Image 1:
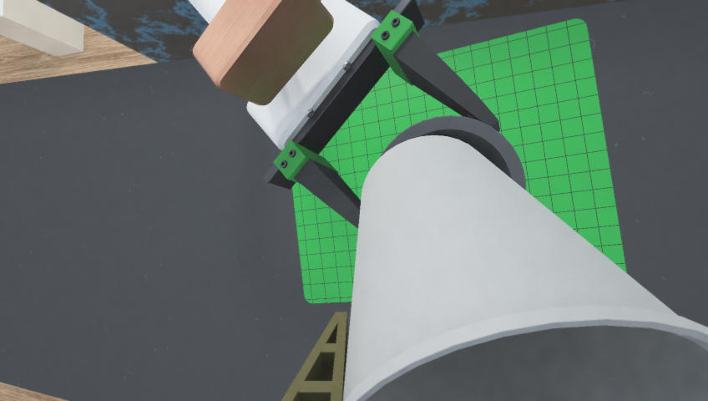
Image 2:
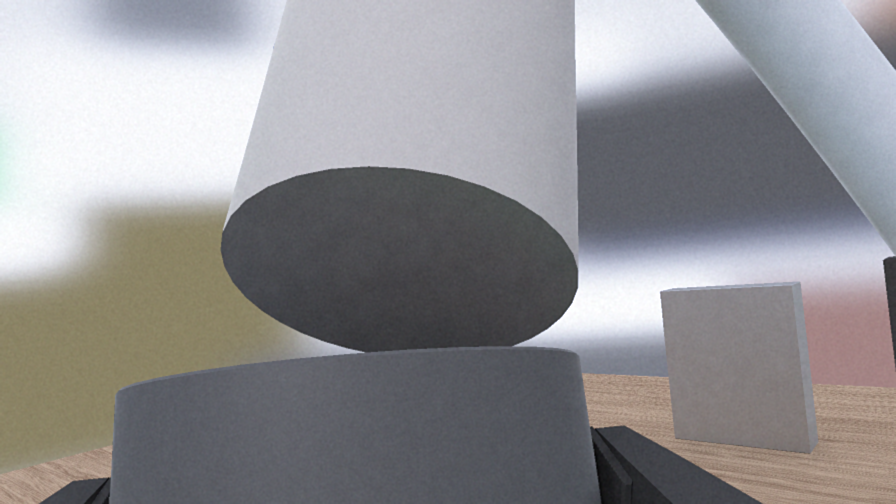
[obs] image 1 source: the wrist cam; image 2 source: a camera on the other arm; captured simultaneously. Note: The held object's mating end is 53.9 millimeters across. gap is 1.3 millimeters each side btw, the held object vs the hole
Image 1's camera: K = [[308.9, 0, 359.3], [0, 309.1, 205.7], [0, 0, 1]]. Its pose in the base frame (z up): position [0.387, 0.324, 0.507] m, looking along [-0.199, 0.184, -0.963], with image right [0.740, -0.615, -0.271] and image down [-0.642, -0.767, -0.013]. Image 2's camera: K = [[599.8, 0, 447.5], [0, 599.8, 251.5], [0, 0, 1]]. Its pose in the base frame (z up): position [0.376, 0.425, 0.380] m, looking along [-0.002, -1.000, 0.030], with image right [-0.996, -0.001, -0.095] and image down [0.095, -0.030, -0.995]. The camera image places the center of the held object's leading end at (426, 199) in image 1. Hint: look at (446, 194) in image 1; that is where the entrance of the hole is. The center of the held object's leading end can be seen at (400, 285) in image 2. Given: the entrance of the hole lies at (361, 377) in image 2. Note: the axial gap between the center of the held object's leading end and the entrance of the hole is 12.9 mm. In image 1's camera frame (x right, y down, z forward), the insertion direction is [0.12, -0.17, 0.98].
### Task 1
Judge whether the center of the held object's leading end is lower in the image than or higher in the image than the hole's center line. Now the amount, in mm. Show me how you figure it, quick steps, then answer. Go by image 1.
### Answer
Tip at (426, 199), hole at (446, 194)
Gap along the axis ≈ 12.9 mm
Pushed straight in, it lands at (423, 195)
Its miss has a component of 1.8 px down in the image
Scale that way ≈ 2.21 px/mm
Offset = 1.8 / 2.21 = 0.8 mm
Answer: lower, 0.8 mm

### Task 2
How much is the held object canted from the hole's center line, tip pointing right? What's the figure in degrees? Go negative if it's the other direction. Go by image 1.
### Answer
-6

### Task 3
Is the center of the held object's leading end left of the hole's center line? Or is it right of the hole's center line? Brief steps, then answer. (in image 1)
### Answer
Tip at (426, 199), hole at (446, 194)
Gap along the axis ≈ 12.9 mm
Pushed straight in, it lands at (423, 195)
Its miss has a component of 22.1 px left
Scale that way ≈ 2.27 px/mm
Offset = 22.1 / 2.27 = 9.7 mm
Answer: left

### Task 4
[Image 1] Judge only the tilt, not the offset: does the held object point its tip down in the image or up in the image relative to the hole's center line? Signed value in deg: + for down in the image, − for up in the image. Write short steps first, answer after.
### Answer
Tip at (426, 199)
50 mm back along its center line: (461, 287)
If it were straight, that would be at (445, 229)
The difference has a component of 61.9 px down in the image
At about 3.67 px/mm, that's 61.9 / 3.67 = 16.9 mm
Its tail end leans asin(16.9 / 50) = 20° that way, so its tip points up in the image
Answer: -20
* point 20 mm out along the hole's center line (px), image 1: (454, 200)
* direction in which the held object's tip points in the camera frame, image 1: [0.00, -0.49, 0.87]
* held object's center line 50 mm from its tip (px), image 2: (427, 72)
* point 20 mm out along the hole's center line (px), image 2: (354, 255)
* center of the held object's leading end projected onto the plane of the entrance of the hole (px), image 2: (406, 370)
